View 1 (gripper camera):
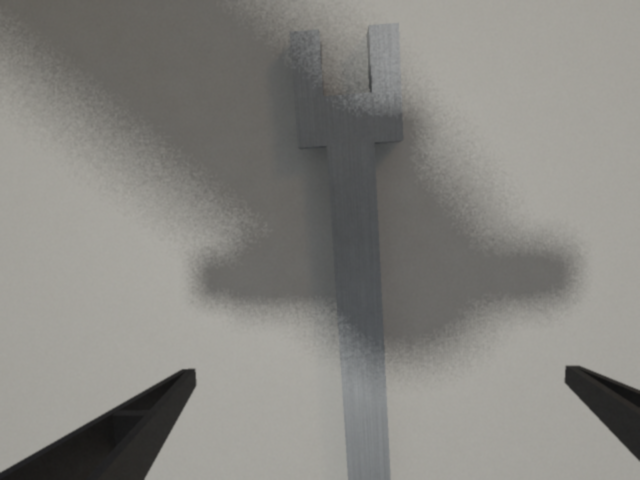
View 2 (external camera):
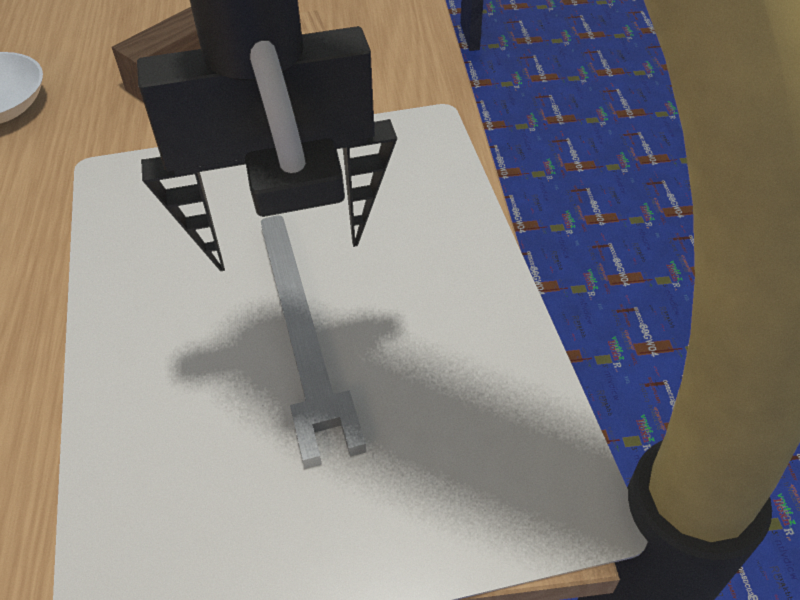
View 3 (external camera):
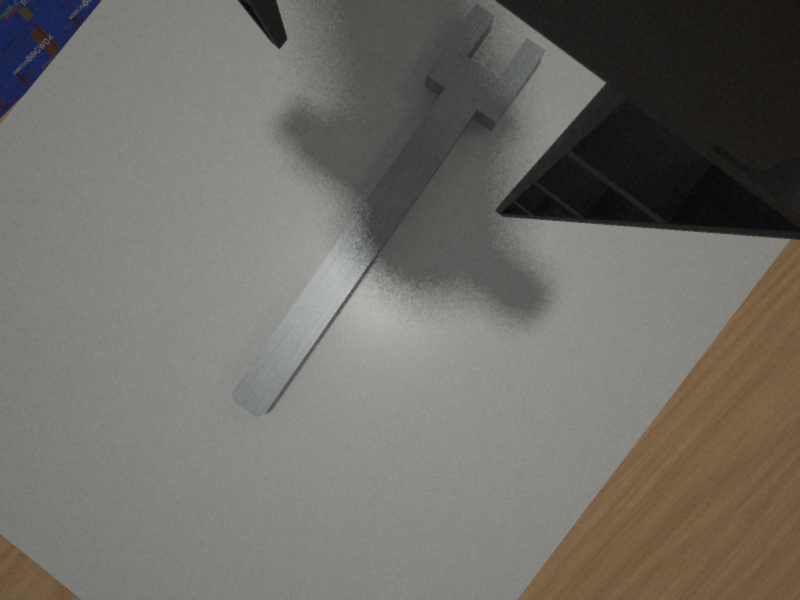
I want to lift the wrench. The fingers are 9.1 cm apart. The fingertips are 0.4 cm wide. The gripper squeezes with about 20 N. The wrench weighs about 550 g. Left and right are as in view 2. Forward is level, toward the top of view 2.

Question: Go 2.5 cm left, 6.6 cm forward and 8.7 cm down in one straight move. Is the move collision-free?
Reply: Yes
